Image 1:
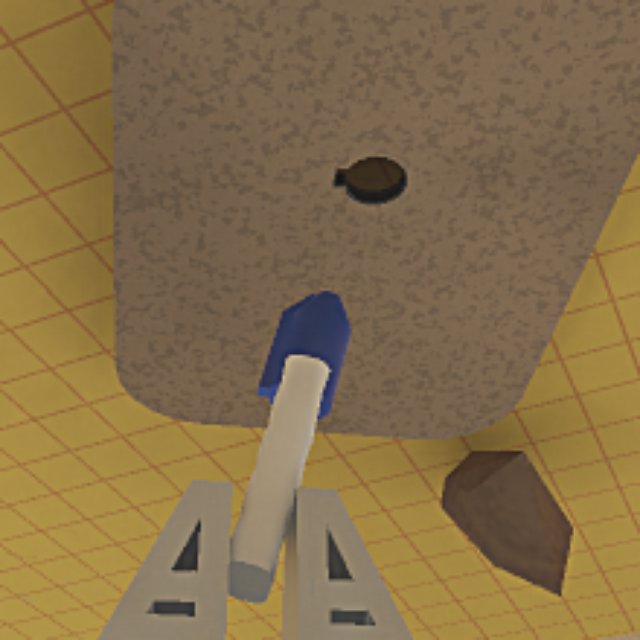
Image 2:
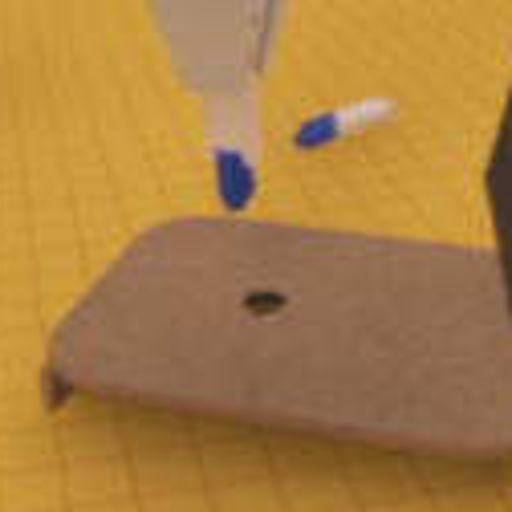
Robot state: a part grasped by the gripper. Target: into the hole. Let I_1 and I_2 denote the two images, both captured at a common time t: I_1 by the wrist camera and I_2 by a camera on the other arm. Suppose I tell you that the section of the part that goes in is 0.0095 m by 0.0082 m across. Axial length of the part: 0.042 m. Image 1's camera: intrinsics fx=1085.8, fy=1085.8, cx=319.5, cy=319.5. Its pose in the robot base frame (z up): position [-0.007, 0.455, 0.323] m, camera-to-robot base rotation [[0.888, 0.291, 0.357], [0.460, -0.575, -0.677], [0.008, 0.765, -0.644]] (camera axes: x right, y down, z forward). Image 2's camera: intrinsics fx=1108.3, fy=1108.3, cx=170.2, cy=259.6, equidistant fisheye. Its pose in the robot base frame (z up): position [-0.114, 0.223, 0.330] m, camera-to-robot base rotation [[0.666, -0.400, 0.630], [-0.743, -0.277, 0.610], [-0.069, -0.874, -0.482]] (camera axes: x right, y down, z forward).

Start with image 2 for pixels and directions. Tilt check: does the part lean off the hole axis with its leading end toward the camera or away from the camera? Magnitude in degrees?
Away, 14 degrees
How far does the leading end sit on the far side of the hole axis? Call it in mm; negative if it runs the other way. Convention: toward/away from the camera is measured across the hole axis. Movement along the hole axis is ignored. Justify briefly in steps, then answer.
Image 2: leading end at (237, 206), hole at (264, 301)
Image 1: leading end at (328, 300), hole at (375, 181)
Let g be the gap along the axis, d the offset away from image 2's camera, and s the offset to the right in image 2
s ≈ -5.2 mm
In image 2 it looks 20.1 mm out along the axis: 0.86 g + 0.52 d + 0.01 s = 20.1
In image 1 it looks -7.2 mm across the axis (right is positive): 0.99 d + 0.12 s = -7.2
Solving: g = 27.4 mm, d = -6.6 mm
Final answer: -6.6
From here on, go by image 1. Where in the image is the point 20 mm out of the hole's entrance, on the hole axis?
(380, 277)
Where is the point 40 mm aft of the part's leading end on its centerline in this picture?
(251, 566)
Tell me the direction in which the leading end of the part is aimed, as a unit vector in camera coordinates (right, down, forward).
[0.23, -0.76, 0.61]
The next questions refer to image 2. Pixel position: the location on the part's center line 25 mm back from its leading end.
(229, 109)
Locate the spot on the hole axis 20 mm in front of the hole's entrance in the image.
(262, 223)
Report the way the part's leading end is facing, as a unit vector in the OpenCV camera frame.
[0.10, 0.73, 0.67]
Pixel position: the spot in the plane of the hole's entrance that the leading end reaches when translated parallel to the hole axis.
(242, 317)
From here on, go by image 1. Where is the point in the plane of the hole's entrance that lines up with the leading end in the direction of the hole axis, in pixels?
(326, 163)
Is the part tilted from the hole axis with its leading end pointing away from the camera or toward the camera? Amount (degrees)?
Toward, 1 degree
